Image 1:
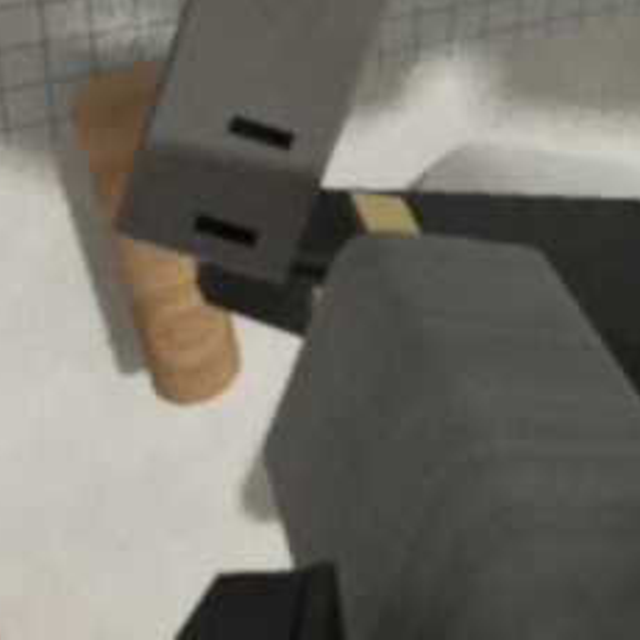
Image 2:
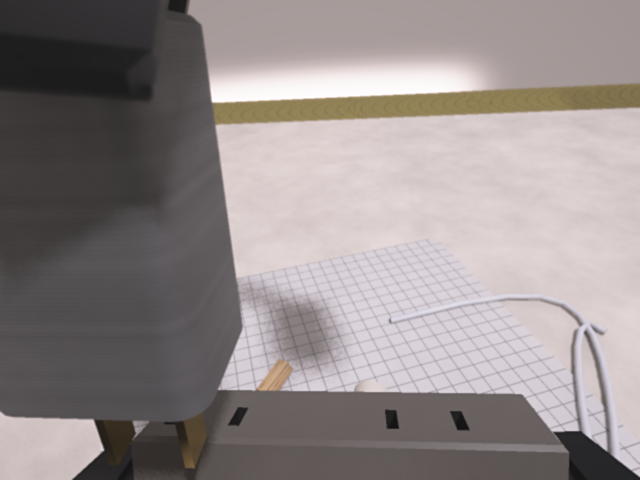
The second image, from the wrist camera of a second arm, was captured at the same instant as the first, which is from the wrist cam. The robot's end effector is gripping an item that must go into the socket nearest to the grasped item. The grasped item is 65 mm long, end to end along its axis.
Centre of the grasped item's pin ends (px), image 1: (354, 246)
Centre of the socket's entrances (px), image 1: (243, 182)
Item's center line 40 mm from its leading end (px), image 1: (482, 526)
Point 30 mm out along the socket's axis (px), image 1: (201, 350)
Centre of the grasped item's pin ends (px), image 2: (160, 451)
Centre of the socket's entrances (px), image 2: (207, 415)
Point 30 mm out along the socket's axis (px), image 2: (198, 267)
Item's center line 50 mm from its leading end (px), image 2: (80, 155)
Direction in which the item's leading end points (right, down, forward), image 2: [0.04, 0.91, 0.41]
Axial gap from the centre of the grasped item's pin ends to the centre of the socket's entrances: 1 mm
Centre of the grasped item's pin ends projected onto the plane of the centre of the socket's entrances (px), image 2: (160, 457)
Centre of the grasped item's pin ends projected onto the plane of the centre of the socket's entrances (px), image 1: (354, 241)
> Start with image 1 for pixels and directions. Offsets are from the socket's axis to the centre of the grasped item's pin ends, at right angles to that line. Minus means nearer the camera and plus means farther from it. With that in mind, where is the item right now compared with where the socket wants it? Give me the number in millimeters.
+6 mm
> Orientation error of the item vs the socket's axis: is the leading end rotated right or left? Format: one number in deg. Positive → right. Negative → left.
-18
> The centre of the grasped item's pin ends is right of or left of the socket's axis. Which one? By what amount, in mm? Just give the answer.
Right, 13 mm
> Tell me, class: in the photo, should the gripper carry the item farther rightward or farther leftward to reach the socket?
It should carry it farther leftward.
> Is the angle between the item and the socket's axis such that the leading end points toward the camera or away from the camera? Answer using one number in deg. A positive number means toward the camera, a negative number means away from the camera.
+3
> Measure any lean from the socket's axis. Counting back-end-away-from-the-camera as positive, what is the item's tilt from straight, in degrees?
3 degrees
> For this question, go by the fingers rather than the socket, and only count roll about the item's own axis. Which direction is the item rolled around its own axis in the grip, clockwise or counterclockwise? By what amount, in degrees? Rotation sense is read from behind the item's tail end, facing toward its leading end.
Clockwise, 26°
